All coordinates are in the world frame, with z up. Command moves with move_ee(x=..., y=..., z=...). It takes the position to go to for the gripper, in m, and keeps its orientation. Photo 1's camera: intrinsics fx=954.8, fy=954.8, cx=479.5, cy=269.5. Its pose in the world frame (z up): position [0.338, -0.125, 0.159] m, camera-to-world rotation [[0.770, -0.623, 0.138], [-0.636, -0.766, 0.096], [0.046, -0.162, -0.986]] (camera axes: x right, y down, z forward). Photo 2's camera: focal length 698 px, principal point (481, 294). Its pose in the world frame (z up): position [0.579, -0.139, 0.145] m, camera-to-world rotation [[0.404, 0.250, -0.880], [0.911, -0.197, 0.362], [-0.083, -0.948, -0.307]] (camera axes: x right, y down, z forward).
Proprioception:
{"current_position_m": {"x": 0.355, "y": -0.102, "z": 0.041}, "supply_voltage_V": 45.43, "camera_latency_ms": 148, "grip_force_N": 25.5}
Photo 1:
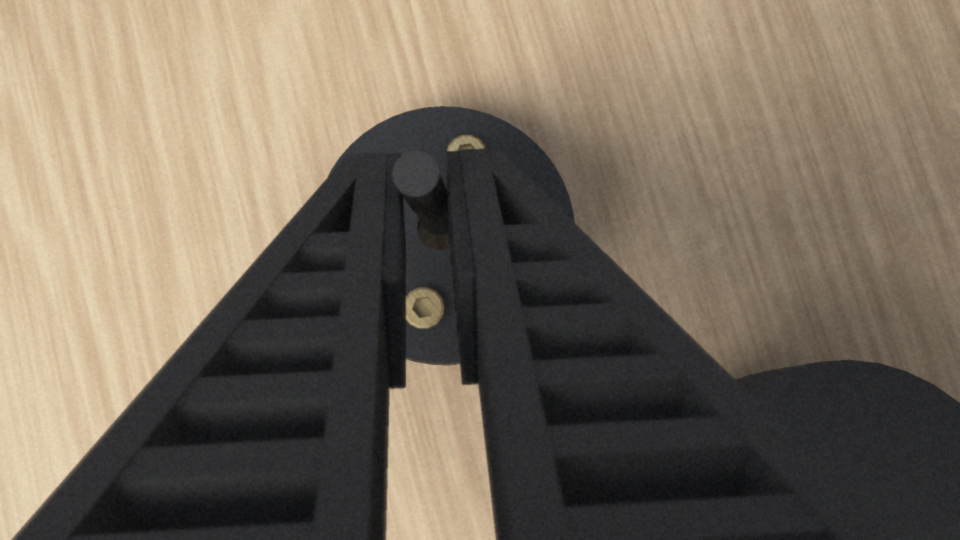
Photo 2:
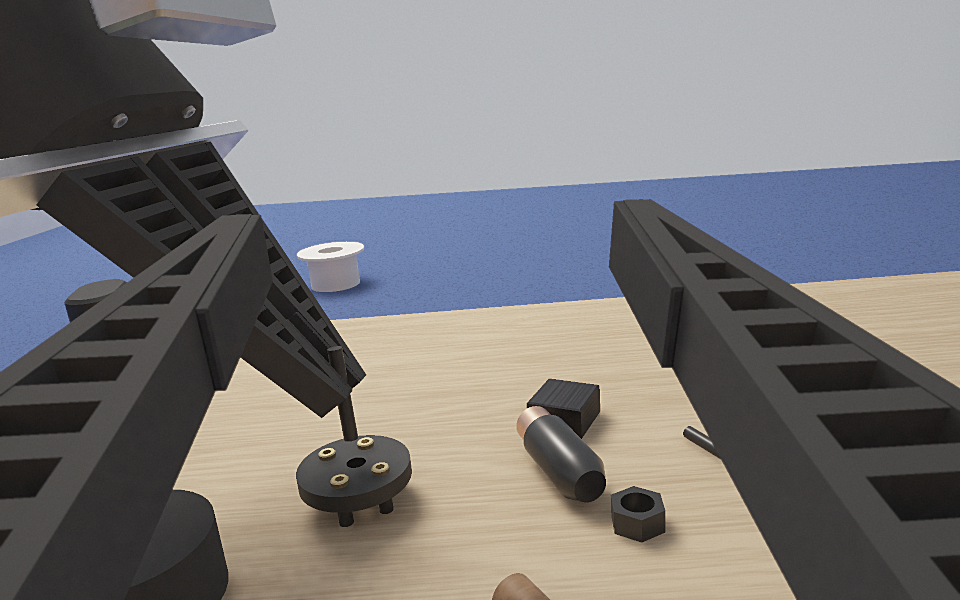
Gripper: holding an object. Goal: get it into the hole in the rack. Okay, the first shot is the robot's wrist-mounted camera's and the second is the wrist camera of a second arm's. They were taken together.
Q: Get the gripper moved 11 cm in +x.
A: move_ee(x=0.465, y=-0.102, z=0.041)
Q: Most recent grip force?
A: 25.5 N
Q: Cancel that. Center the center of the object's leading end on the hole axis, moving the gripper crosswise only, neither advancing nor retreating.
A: move_ee(x=0.356, y=-0.102, z=0.041)
